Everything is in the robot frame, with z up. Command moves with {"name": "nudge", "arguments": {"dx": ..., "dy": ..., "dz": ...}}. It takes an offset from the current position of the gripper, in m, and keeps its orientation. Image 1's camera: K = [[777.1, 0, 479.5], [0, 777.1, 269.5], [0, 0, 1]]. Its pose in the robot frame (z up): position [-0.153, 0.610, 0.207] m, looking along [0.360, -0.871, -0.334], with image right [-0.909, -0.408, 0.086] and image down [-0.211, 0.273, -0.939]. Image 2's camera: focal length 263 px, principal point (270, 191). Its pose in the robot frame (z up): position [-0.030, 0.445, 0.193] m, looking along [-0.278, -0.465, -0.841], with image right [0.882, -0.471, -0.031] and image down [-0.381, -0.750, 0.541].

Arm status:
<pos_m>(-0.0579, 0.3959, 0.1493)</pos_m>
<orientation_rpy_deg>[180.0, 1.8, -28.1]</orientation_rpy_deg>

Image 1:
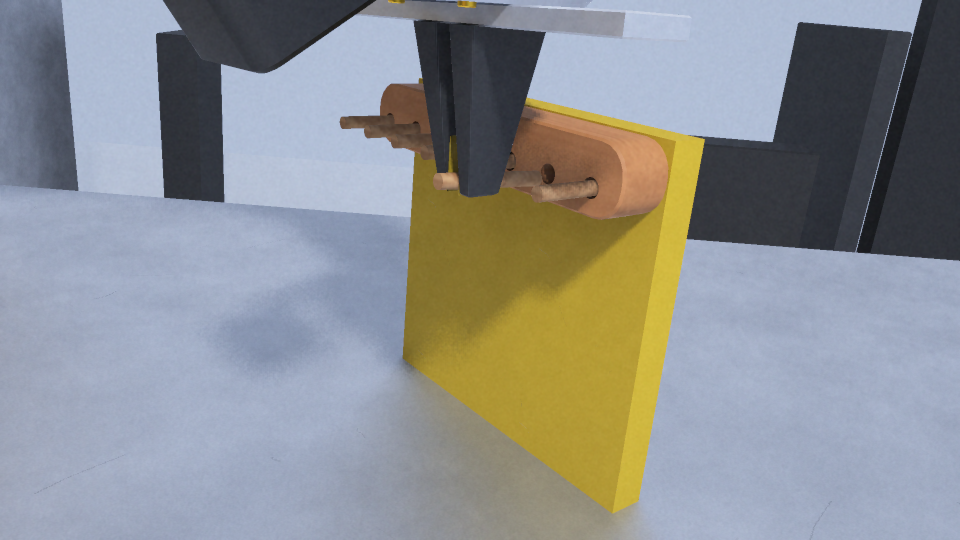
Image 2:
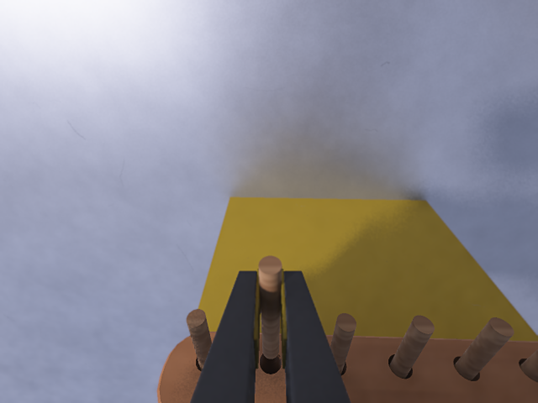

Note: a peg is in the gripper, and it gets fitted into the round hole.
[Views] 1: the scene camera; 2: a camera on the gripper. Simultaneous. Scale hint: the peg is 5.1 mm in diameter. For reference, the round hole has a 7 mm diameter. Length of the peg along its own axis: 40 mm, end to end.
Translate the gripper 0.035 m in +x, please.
{"name": "nudge", "arguments": {"dx": 0.0350, "dy": 0.0000, "dz": 0.0000}}
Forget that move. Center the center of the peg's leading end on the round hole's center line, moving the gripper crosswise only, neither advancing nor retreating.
{"name": "nudge", "arguments": {"dx": 0.0000, "dy": 0.0000, "dz": 0.0012}}
